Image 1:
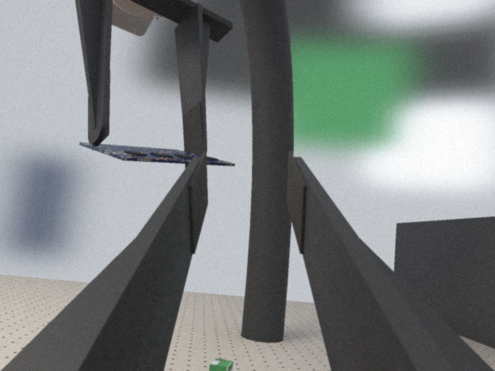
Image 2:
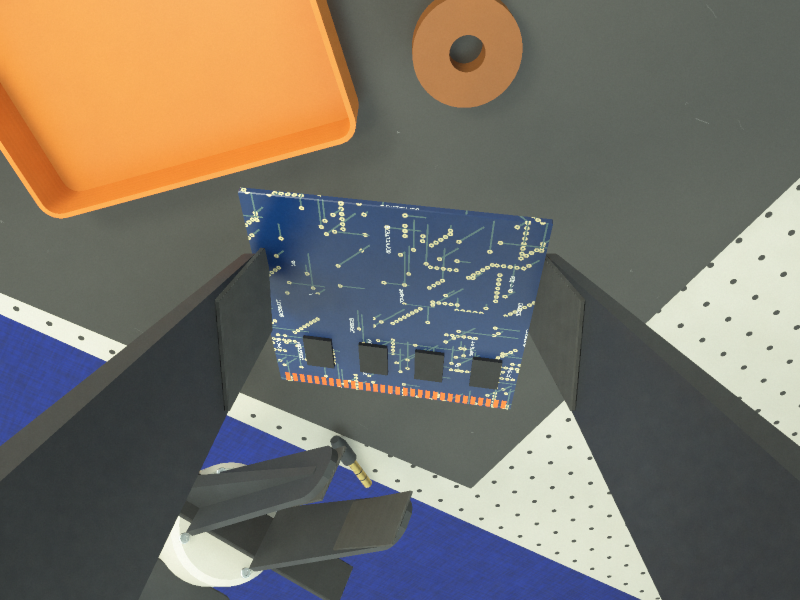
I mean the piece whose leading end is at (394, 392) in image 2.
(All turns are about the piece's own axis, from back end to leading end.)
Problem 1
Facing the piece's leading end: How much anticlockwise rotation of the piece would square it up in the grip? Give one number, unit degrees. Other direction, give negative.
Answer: -9
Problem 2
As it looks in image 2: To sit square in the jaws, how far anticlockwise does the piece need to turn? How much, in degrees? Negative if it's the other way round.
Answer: 9
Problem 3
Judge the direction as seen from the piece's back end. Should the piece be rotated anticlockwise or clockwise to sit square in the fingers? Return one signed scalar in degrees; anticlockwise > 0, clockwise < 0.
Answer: 9
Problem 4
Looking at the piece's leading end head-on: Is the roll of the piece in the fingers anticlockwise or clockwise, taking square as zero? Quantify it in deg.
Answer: 9° anticlockwise
